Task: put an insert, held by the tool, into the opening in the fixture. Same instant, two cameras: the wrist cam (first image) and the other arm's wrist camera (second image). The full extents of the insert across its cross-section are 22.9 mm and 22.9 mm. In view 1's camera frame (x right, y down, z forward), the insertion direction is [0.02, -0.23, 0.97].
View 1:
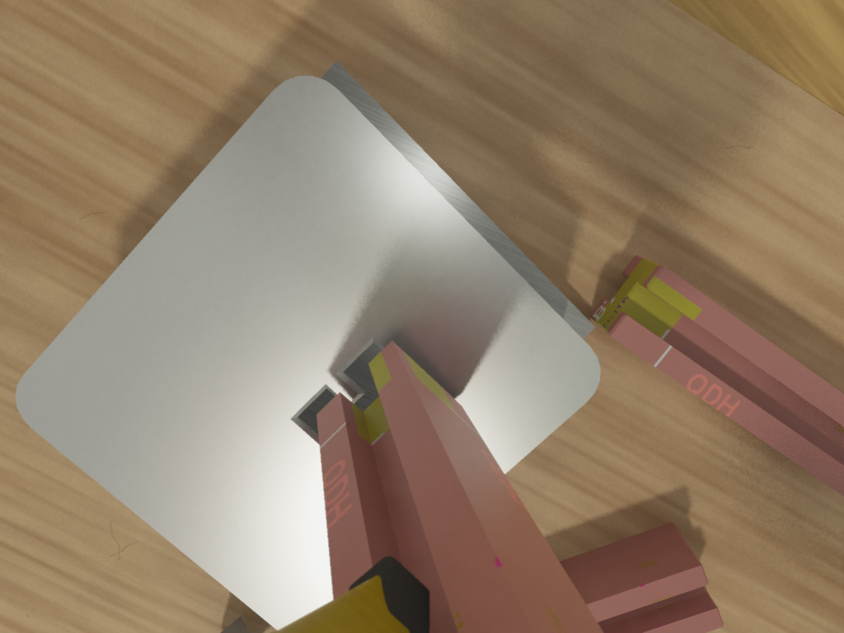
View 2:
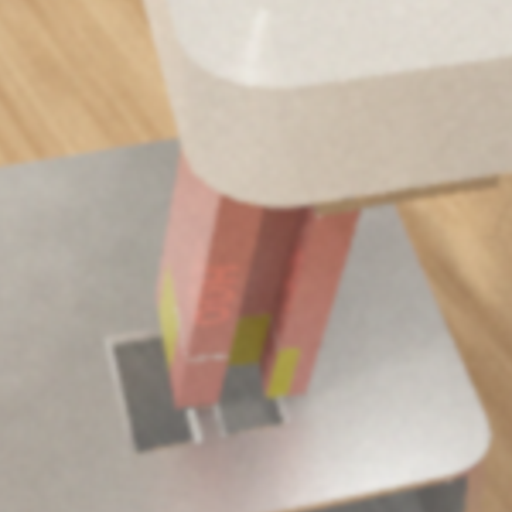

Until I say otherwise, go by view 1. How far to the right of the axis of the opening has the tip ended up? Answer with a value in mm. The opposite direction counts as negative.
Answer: 3.0

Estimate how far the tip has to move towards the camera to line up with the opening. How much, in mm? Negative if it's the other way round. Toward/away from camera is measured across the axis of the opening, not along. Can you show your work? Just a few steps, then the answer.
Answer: View 1: tip at (390, 408), opening at (374, 419)
View 2: tip at (229, 346), opening at (195, 379)
Let g be the gap along the axis, d the offset away from view 1's camera, and s the offset to the right in view 1
s ≈ 3.0 mm
In view 1 it looks -3.0 mm out along the axis: 0.4 g + 0.92 d - 0.02 s = -3.0
In view 2 it looks 5.3 mm out along the axis: 0.66 g - 0.5 d - 0.56 s = 5.3
Solving: g = 6.1 mm, d = -5.9 mm
Final answer: -5.9

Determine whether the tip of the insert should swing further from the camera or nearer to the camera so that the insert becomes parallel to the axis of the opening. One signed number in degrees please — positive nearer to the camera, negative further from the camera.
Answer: 0

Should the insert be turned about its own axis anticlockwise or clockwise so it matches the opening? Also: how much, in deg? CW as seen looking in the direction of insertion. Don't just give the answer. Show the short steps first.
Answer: Across its tip, its midline runs from (355, 442) to (425, 374)
Matched to the opening, that would run from (356, 443) to (424, 374)
So it's rolled about 2° clockwise
Final answer: anticlockwise, 2°

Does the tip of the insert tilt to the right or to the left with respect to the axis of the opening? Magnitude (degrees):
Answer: left, 13°

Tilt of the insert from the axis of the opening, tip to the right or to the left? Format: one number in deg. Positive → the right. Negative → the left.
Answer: -13

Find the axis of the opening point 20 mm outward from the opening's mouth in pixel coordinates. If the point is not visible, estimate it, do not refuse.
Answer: (365, 458)

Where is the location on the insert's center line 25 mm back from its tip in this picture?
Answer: (411, 466)

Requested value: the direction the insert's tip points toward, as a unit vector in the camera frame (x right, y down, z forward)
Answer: [-0.20, -0.28, 0.94]

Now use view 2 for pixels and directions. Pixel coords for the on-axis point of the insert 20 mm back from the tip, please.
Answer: (244, 281)

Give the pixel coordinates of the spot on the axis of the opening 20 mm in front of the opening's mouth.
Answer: (190, 301)

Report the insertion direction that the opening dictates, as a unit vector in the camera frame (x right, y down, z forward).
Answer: [-0.01, 0.77, 0.63]

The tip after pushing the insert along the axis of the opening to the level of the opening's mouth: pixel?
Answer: (230, 369)

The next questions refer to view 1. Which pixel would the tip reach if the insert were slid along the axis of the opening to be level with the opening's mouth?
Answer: (392, 398)
